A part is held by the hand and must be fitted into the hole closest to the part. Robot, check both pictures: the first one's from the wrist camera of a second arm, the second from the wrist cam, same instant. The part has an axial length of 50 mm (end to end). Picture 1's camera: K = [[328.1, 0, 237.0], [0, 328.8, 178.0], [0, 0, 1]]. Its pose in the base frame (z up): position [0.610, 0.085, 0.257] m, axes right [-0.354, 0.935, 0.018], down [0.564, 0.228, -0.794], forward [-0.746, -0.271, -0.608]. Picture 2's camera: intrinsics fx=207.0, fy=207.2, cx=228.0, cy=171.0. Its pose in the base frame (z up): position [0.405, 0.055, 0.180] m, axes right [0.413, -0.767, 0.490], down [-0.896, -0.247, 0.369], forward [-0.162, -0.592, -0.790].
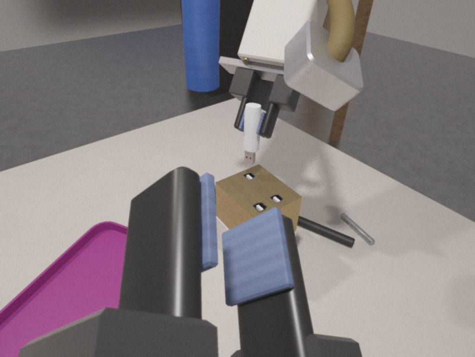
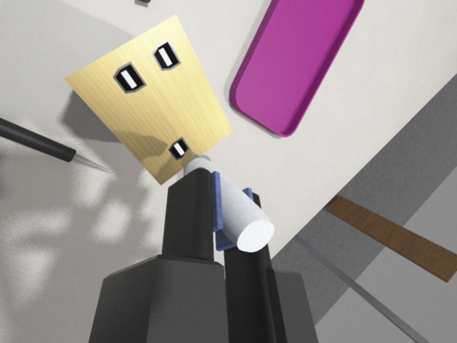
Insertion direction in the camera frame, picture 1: [-0.02, 0.79, 0.61]
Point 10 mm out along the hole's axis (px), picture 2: [186, 156]

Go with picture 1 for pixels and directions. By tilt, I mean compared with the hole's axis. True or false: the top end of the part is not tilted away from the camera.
False

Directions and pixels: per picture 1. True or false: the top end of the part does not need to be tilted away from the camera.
True
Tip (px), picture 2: [190, 159]
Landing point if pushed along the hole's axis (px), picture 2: [179, 149]
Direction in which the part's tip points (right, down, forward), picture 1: [-0.02, 0.83, 0.55]

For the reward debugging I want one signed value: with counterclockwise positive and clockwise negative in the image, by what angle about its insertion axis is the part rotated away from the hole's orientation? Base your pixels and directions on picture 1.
25°
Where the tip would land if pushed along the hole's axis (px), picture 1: [249, 176]
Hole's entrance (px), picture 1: [249, 176]
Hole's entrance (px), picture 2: [179, 149]
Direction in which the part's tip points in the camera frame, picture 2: [-0.48, -0.43, 0.77]
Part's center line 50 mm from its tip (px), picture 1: [253, 106]
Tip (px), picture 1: [250, 161]
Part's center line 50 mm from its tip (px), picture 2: [255, 235]
